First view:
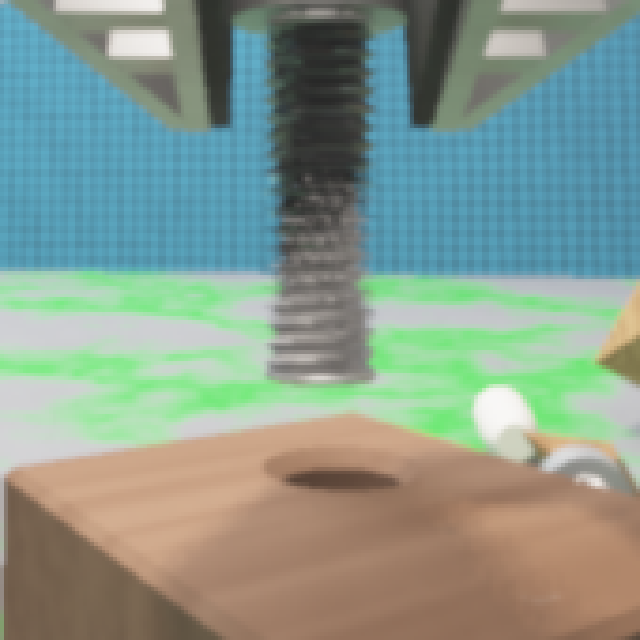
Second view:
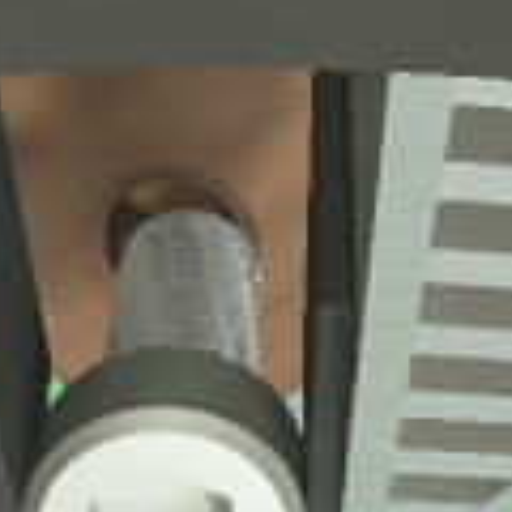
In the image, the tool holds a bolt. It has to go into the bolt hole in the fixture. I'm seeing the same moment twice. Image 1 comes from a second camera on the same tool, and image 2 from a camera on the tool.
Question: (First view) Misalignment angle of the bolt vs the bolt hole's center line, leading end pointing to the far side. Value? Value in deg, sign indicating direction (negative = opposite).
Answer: -3
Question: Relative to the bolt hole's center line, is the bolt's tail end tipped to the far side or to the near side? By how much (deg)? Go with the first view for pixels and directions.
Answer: 3° to the far side
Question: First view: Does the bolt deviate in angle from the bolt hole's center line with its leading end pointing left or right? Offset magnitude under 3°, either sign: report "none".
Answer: none
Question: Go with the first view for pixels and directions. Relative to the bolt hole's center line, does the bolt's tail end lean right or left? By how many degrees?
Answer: 0°
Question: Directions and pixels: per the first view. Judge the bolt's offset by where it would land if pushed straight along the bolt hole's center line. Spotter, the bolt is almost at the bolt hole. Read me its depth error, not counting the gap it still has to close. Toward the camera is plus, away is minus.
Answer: +1.2 mm
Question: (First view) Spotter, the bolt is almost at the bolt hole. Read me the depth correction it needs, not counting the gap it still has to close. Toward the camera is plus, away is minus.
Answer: -1.2 mm
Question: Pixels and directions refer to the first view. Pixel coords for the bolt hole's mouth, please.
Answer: [341, 466]
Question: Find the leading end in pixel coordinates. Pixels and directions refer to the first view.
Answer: [320, 378]
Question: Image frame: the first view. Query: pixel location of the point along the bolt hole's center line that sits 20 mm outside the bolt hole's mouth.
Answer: [340, 231]
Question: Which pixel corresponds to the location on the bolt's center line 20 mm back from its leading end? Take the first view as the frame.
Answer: [319, 144]
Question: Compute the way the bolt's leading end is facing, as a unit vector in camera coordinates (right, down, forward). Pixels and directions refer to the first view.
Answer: [0.00, 0.99, -0.11]
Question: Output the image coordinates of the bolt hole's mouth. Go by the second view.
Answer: [171, 246]
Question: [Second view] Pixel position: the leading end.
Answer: [190, 265]
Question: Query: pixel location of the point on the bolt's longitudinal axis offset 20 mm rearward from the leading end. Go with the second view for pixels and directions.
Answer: [178, 381]
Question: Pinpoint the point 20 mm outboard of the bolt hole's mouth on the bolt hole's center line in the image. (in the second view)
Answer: [156, 338]
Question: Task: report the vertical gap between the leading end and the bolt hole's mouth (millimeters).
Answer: 7.6
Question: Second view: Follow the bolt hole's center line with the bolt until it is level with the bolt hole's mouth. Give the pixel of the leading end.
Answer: [194, 234]
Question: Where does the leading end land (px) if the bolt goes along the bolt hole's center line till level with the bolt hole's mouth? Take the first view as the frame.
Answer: [320, 470]
